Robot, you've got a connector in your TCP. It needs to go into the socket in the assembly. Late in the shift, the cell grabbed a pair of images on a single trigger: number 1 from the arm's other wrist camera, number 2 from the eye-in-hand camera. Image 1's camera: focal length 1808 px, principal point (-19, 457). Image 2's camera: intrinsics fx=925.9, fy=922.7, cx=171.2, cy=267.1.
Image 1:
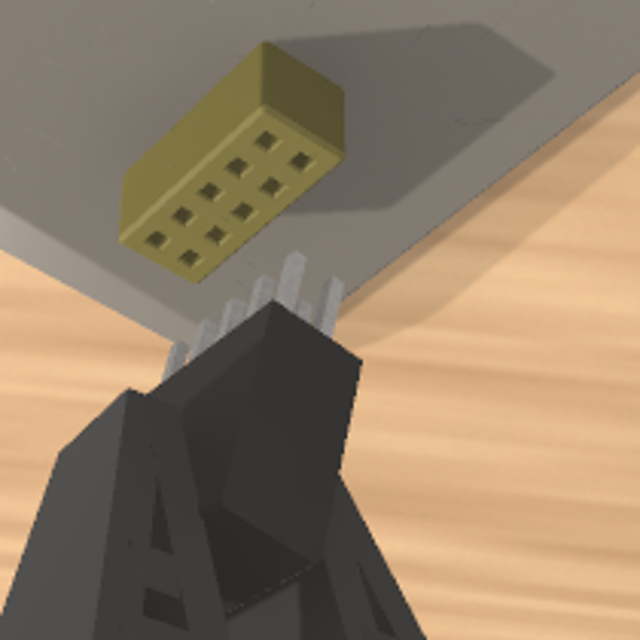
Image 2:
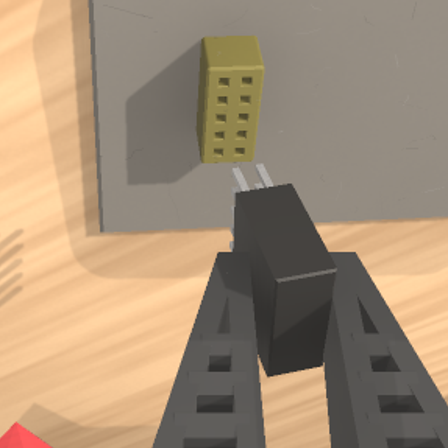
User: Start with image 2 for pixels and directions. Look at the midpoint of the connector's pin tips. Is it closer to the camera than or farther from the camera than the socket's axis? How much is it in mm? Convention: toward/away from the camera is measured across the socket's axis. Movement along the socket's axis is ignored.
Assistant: farther, 4 mm
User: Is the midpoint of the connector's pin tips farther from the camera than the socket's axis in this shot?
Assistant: yes
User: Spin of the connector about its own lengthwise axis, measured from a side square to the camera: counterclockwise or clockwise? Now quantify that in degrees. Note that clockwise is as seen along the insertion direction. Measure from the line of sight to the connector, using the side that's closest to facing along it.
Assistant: clockwise, 21°
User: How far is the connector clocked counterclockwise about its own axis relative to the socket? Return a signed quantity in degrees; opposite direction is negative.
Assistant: 2
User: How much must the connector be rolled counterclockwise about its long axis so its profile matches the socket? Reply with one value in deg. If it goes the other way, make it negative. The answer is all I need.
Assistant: -2
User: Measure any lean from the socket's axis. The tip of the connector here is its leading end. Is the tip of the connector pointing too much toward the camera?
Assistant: No
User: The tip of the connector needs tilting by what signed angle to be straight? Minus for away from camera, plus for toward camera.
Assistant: +4°
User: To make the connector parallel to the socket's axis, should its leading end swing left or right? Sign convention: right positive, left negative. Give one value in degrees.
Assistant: 9
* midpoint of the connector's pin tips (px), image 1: (254, 315)
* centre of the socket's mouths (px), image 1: (227, 202)
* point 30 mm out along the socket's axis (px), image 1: (219, 498)
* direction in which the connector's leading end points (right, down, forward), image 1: [0.28, -0.76, 0.59]
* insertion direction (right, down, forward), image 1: [0.10, -0.79, 0.61]
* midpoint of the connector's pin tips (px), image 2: (245, 206)
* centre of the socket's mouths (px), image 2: (231, 118)
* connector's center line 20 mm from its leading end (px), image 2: (288, 300)
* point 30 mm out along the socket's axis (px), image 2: (260, 262)
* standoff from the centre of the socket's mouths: 15 mm
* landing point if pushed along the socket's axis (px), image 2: (231, 137)
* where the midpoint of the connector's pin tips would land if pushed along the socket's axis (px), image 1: (256, 172)
